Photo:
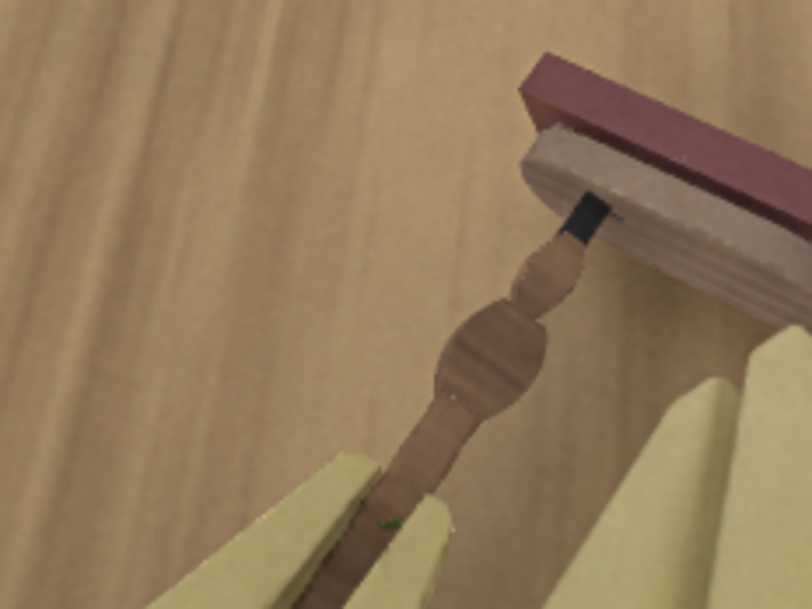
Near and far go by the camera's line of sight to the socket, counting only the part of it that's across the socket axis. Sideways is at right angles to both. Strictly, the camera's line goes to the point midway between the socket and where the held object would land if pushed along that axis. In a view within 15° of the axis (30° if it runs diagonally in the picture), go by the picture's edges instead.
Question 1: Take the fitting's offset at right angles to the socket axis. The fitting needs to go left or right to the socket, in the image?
Right
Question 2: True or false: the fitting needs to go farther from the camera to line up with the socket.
True
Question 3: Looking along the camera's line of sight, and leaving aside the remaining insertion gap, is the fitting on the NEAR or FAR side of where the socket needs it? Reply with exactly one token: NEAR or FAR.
NEAR
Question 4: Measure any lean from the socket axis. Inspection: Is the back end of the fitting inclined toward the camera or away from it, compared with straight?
The back end is inclined 3° toward the camera.
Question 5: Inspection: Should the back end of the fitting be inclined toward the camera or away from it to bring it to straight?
The back end should be inclined 3° away from the camera.
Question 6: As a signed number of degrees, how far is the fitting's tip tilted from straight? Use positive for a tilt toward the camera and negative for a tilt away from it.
-3°
